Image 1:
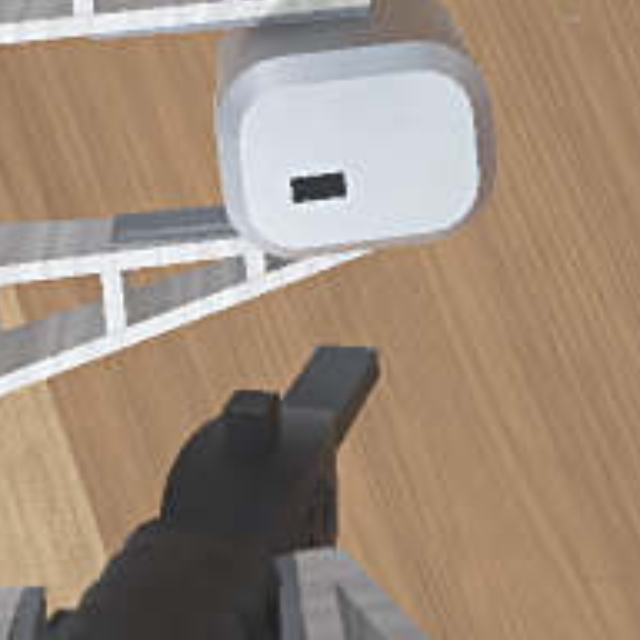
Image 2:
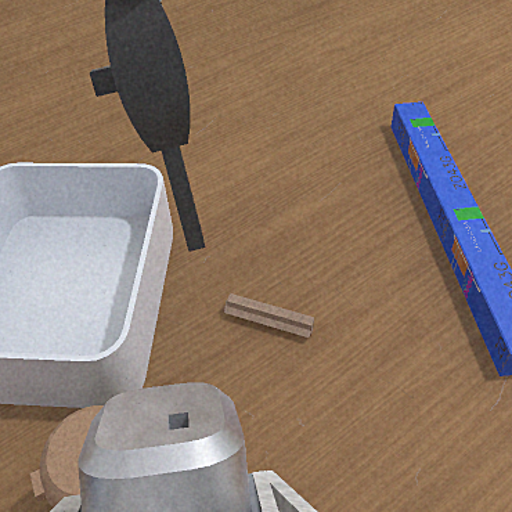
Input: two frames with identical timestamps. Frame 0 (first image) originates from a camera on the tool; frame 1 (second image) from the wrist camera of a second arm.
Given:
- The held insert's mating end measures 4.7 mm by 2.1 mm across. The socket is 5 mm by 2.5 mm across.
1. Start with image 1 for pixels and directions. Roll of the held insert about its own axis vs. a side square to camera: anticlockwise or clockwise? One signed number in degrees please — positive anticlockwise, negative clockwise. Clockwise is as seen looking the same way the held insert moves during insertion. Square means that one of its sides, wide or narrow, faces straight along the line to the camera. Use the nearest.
34

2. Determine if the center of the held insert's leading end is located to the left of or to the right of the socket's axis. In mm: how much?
0 mm

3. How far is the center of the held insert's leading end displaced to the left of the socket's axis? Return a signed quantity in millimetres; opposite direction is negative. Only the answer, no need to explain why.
0

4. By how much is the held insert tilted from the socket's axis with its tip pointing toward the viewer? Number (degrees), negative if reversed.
-11

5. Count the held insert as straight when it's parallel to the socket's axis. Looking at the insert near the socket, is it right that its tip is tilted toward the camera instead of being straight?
No

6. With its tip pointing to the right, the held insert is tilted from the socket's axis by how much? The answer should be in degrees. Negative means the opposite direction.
18

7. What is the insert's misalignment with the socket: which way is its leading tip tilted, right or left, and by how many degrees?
Right, 18 degrees

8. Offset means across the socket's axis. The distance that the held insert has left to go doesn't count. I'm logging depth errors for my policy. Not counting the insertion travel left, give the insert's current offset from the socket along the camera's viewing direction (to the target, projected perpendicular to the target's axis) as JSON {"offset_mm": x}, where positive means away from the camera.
{"offset_mm": 4}
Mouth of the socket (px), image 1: (318, 187)
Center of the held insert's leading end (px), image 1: (350, 359)
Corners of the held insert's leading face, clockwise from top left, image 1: (320, 343), (378, 347), (380, 375), (321, 371)
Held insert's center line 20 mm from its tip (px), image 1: (269, 487)
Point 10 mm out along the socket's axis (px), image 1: (327, 238)
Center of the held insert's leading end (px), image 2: (195, 242)
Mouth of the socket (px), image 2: (178, 420)
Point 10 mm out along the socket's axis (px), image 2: (171, 339)
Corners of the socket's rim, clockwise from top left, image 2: (168, 414), (188, 412), (189, 427), (168, 430)
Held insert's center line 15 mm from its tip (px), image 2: (166, 130)
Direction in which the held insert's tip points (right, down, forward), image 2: [0.22, 0.93, 0.29]
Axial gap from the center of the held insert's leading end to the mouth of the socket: 22 mm
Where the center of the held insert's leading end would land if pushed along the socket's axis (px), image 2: (211, 415)
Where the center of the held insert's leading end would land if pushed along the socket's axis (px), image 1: (328, 229)

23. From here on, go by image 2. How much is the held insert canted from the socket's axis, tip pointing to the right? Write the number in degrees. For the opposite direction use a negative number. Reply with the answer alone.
9

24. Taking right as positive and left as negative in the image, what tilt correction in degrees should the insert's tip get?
-9°
